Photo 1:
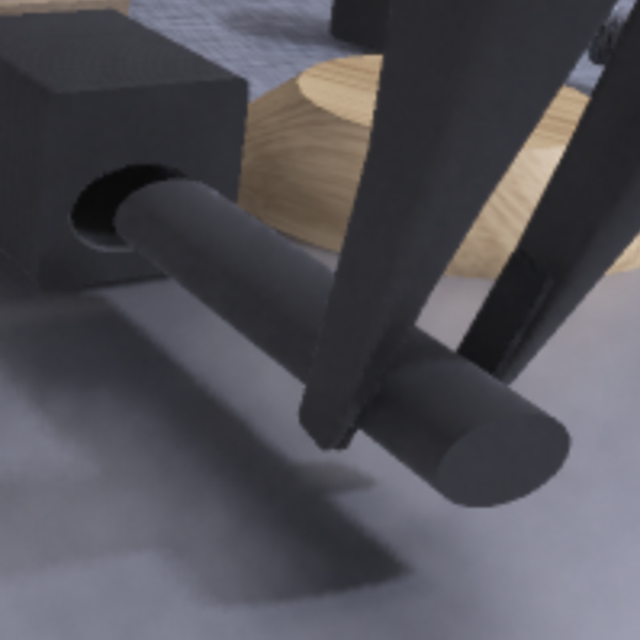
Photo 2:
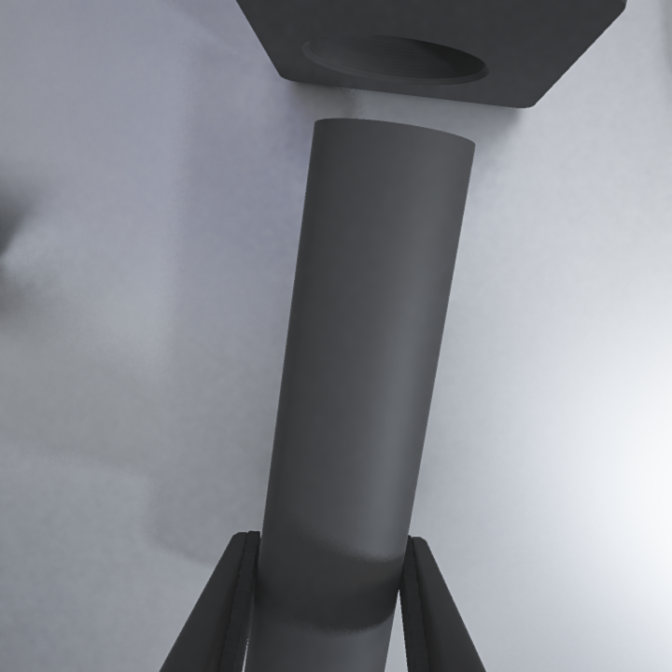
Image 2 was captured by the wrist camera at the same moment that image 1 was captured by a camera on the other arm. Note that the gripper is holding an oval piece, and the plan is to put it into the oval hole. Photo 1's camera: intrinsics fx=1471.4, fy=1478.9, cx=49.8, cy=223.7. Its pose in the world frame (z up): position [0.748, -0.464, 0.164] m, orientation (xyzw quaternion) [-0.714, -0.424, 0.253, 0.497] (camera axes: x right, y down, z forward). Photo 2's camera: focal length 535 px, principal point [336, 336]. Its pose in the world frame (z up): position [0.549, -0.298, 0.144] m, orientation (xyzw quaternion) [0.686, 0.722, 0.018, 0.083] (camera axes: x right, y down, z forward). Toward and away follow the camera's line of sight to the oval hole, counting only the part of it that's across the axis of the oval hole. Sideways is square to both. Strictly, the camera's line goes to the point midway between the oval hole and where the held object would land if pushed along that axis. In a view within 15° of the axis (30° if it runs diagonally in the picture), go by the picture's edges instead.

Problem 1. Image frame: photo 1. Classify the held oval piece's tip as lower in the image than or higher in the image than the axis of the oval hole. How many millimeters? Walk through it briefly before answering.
Tip at [170, 215], oval hole at [133, 208]
Gap along the axis ≈ 11.4 mm
Pushed straight in, it lands at [142, 195]
Its miss has a component of 15.4 px toward the top of the picture
Scale that way ≈ 4.86 px/mm
Offset = 15.4 / 4.86 = 3.2 mm
Answer: 3.2 mm higher
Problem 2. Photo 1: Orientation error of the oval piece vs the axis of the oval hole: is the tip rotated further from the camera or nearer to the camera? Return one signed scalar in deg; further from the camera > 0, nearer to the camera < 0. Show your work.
If it were straight, the oval piece would be seen about 38° from end-on
It's seen about 38° from end-on
Its back end leans 38 - 38 = 0°
Answer: 0
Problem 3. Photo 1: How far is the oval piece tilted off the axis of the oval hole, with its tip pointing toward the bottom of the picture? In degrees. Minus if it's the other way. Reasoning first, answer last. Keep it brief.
Tip at [170, 215]
50 mm back along its center line: [313, 321]
If it were straight, that would be at [313, 321]
The difference has a component of 0.0 px toward the bottom of the picture
At about 5.84 px/mm, that's 0.0 / 5.84 = 0.0 mm
Its back end leans asin(0.0 / 50) = 0° that way
Answer: 0
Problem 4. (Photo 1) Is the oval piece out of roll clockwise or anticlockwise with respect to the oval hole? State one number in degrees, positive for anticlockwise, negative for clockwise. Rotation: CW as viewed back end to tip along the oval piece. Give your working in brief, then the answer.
Across its tip, its midline runs from [163, 250] to [176, 179]
Matched to the oval hole, that would run from [166, 250] to [173, 180]
So it's rolled about 5° clockwise
Answer: -5
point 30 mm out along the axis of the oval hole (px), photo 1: [208, 264]
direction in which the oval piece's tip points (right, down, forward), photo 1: [-0.43, -0.37, 0.83]
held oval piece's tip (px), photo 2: [394, 135]
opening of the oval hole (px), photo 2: [394, 62]
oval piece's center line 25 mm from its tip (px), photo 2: [370, 293]
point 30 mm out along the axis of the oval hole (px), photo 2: [366, 252]
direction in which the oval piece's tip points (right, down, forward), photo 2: [0.14, -0.98, -0.15]
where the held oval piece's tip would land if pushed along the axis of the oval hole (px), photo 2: [406, 57]
